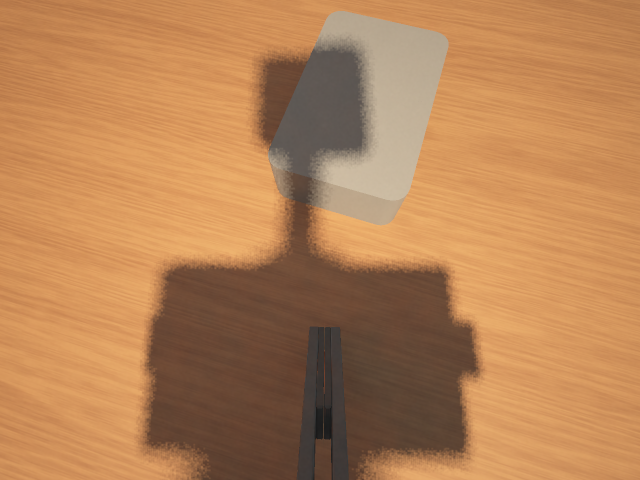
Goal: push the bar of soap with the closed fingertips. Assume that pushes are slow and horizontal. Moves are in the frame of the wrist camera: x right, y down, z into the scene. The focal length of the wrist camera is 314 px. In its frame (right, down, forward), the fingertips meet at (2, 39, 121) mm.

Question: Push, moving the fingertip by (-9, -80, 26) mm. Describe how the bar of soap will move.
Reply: It slides, and turns clockwise by about 20° (seen from above).

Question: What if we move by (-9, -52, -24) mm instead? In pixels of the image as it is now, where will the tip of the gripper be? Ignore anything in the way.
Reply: (296, 196)

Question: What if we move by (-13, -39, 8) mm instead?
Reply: (292, 237)
